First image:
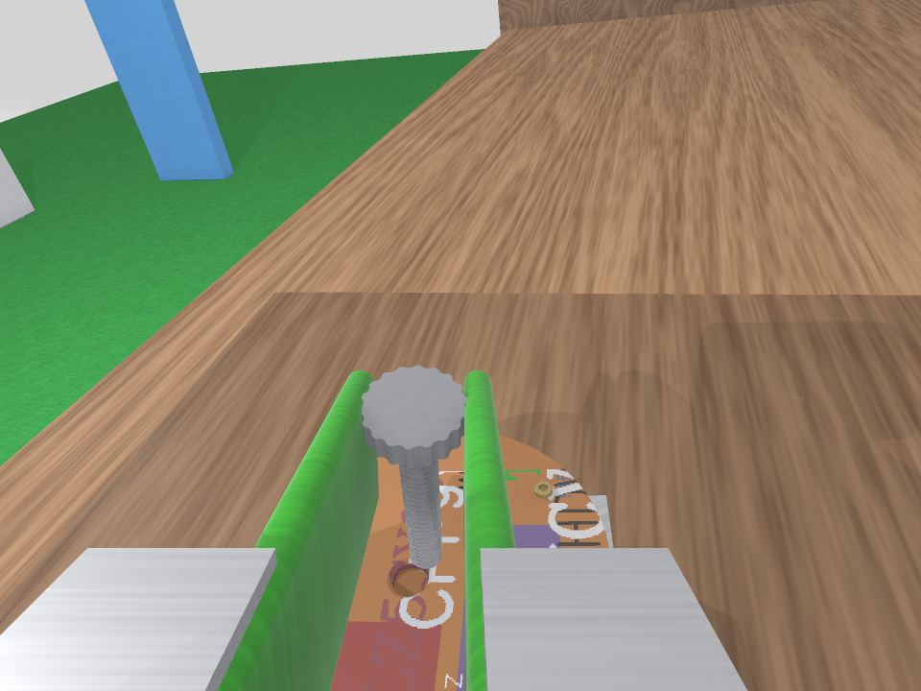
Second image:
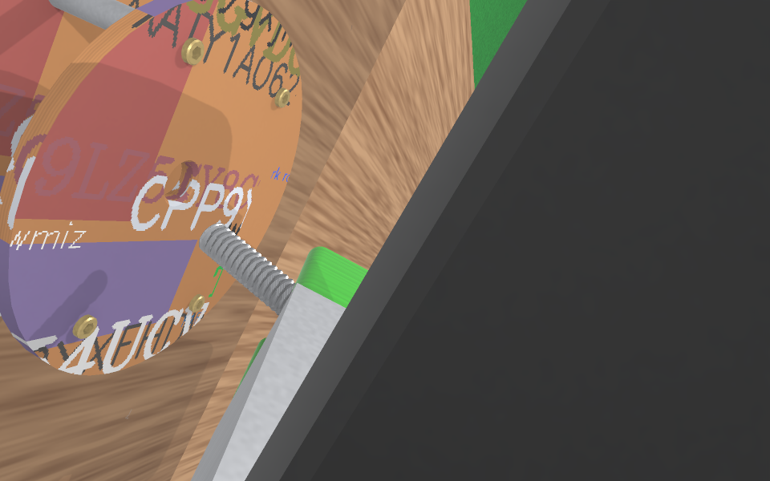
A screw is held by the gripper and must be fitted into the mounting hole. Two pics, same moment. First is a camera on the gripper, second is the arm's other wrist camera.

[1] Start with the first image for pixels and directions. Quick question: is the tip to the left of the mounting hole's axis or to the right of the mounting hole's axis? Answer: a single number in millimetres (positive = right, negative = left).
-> 4.2
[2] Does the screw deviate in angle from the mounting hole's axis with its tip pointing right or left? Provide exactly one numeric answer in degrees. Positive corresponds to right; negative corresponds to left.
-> -4
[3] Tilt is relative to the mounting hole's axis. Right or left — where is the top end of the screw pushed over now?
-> It is pushed over to the right.
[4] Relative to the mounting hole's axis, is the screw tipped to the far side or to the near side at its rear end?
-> near side
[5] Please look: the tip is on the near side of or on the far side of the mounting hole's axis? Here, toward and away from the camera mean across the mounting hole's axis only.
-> near side
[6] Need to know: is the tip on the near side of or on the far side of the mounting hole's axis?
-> near side
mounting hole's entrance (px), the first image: [409, 577]
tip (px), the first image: [426, 554]
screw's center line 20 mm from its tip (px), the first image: [421, 495]
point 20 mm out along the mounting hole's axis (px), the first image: [390, 511]
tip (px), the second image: [211, 236]
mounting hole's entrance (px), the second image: [182, 183]
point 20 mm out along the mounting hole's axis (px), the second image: [275, 231]
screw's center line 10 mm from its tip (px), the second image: [251, 269]
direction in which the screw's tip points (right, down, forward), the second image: [-0.76, -0.55, 0.35]
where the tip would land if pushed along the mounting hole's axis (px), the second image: [162, 210]
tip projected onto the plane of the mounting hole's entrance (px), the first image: [435, 588]
